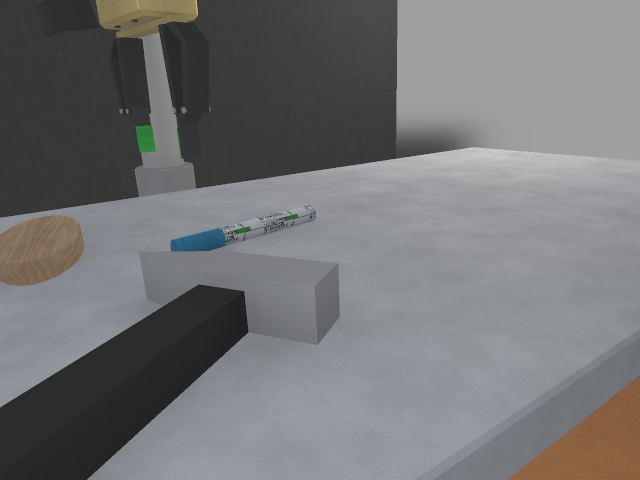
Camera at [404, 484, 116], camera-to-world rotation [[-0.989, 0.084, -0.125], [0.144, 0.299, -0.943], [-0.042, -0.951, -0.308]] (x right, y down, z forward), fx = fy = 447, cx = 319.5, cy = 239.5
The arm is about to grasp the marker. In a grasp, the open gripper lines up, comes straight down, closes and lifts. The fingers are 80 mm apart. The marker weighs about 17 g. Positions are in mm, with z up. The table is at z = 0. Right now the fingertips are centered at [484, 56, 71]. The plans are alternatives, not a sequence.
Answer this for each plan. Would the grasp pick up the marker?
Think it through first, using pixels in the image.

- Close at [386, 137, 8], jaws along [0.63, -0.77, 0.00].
Open fingertips: [254, 229] and [322, 246]
Their height above the table: 8 mm
Way in: a finger hits the marker at [244, 222].
Answer: No

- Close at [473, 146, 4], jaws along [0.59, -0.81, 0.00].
Open fingertips: [152, 244] and [201, 267]
Their height above the table: 4 mm
Way in: clear.
The fingers overlap it by 12 mm from their tips.
Width at the pads: 15 mm
Once gripped, the pads press on it head-on.
Weight: about 17 g
Center of mass: [250, 229], 67 mm horizontally from the middle of where it's gripped
The pads can hold that.
Answer: Yes

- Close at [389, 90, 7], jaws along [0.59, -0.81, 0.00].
Open fingertips: [252, 216] and [308, 231]
Their height above the table: 7 mm
Way in: clear.
The fingers overlap it by 9 mm from their tips.
Width at the pads: 16 mm
Once gripped, the pads press on it head-on.
Weight: about 17 g
Center of mass: [250, 229], 30 mm horizontally from the middle of where it's gripped
The pads can hold that.
Answer: Yes

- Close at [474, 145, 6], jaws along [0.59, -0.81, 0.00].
Open fingertips: [150, 242] and [199, 264]
Their height above the table: 6 mm
Way in: clear.
The fingers overlap it by 10 mm from their tips.
Width at the pads: 16 mm
Once gripped, the pads press on it head-on.
Weight: about 17 g
Center of mass: [250, 229], 68 mm horizontally from the middle of where it's gripped
The pads can hold that.
Answer: Yes

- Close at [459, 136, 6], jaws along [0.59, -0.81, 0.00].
Open fingertips: [171, 237] and [222, 258]
Their height above the table: 6 mm
Way in: clear.
The fingers overlap it by 10 mm from their tips.
Width at the pads: 16 mm
Once gripped, the pads press on it head-on.
Weight: about 17 g
Center of mass: [250, 229], 54 mm horizontally from the middle of where it's gripped
The pads can hold that.
Answer: Yes
